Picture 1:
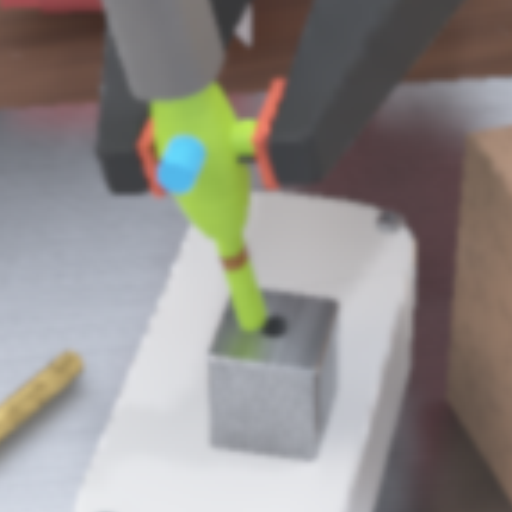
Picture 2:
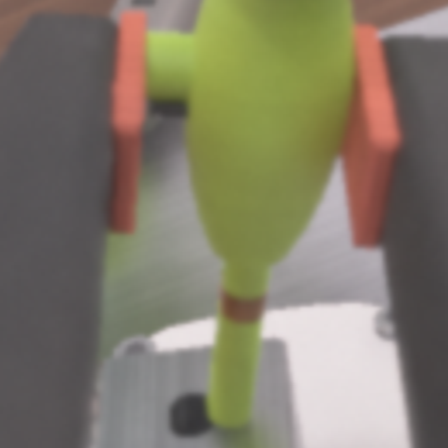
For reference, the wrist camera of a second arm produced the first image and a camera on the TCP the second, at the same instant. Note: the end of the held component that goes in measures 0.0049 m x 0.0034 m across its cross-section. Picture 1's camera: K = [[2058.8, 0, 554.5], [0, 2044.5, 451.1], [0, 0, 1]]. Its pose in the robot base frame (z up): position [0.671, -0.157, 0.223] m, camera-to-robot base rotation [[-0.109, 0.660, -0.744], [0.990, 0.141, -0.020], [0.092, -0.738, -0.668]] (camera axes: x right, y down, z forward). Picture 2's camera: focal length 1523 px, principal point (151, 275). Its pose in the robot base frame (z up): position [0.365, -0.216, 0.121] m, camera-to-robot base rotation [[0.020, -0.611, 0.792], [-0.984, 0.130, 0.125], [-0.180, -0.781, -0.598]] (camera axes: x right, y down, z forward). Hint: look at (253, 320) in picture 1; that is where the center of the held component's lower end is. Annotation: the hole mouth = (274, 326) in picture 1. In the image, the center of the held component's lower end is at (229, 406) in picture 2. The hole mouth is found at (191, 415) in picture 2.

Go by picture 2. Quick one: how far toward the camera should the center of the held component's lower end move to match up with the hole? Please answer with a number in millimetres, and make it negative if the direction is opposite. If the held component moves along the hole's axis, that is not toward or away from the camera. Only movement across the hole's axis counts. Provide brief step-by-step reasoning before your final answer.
Picture 2: leading end at (229, 406), hole at (191, 415)
Picture 1: leading end at (253, 320), hole at (274, 326)
Let g be the gap along the axis, d the offset away from picture 2's camera, and s the offset to the right in picture 2
s ≈ 2.9 mm
In picture 2 it looks 0.0 mm out along the axis: 0.74 g + 0.67 d - 0.01 s = 0.0
In picture 1 it looks 0.9 mm out along the axis: 0.78 g - 0.63 d + 0.05 s = 0.9
Solving: g = 0.5 mm, d = -0.5 mm
Answer: -0.5

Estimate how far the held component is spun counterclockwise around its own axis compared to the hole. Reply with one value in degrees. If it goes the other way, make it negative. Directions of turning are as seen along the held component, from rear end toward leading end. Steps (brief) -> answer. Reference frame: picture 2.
Across its leading end, its midline runs from (207, 405) to (251, 407)
Matched to the hole, that would run from (207, 405) to (251, 407)
So it's rolled about 0°
Answer: 0

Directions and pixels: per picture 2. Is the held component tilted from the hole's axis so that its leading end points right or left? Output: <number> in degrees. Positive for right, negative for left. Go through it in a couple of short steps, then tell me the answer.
Leading end at (229, 406)
30 mm back along its center line: (270, 63)
If it were straight, that would be at (160, 68)
The difference has a component of 109.3 px right
At about 15.5 px/mm, that's 109.3 / 15.5 = 7.1 mm
Its rear end leans asin(7.1 / 30) = 14° that way, so its leading end points left
Answer: -14

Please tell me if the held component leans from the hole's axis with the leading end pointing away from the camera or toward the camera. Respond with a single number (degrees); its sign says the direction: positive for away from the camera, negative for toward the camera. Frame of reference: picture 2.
2
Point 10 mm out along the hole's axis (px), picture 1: (275, 269)
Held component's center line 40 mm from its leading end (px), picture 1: (177, 69)
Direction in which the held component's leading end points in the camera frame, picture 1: [0.15, 0.75, 0.64]
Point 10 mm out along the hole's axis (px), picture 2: (169, 315)
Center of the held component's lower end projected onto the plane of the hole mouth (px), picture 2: (230, 411)
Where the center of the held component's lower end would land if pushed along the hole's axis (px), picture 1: (253, 323)
